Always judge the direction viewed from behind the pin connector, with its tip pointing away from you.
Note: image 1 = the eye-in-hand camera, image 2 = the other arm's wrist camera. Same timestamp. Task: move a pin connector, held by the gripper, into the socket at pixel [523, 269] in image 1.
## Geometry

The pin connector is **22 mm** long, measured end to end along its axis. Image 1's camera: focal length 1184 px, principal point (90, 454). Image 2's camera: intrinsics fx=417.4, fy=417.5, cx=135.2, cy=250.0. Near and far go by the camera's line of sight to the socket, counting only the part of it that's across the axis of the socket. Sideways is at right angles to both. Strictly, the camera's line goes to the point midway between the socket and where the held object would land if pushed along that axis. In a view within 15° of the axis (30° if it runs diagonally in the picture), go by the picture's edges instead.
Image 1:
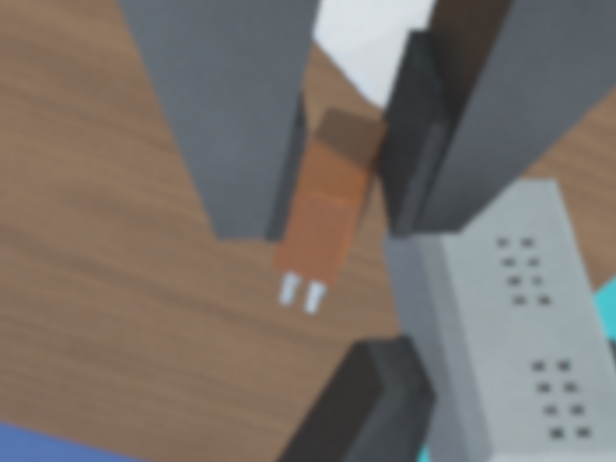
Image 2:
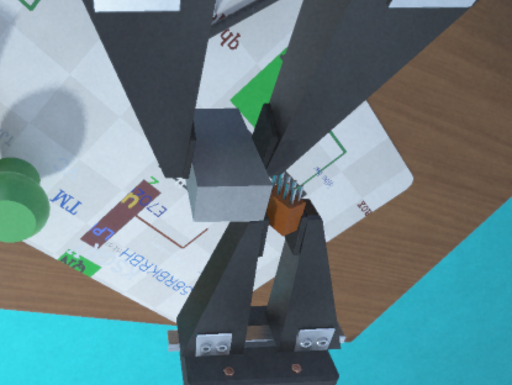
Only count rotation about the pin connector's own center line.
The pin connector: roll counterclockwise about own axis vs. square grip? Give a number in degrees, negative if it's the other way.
-26

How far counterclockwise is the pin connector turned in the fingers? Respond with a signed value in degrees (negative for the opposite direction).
-26
